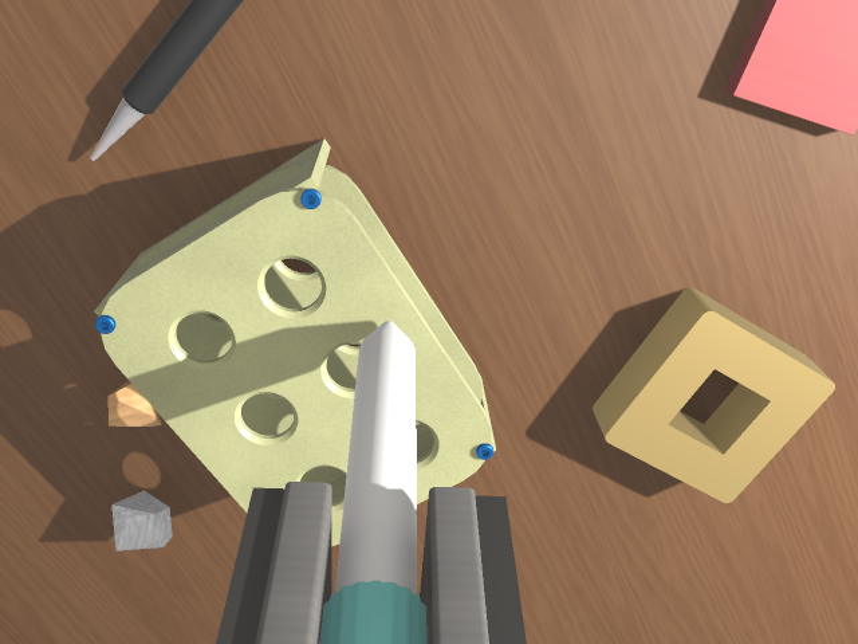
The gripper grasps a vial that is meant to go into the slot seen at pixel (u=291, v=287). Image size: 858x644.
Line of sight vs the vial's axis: 32°
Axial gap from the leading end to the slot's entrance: 2.8 mm
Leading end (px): (388, 326)
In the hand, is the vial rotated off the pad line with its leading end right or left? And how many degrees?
0°
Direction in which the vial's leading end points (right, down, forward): [-0.02, -0.53, 0.85]
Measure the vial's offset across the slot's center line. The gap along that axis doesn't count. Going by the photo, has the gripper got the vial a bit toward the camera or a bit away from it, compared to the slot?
A bit away from the camera, 5.3 mm.
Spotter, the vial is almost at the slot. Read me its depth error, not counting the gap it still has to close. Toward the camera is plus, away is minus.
-5.3 mm
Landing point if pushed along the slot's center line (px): (388, 321)
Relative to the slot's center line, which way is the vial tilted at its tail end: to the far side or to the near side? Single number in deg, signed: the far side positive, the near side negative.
6
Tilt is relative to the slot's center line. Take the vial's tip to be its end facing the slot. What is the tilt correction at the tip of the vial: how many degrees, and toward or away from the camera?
6° away from the camera
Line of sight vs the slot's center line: 24°
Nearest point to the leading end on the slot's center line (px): (290, 292)
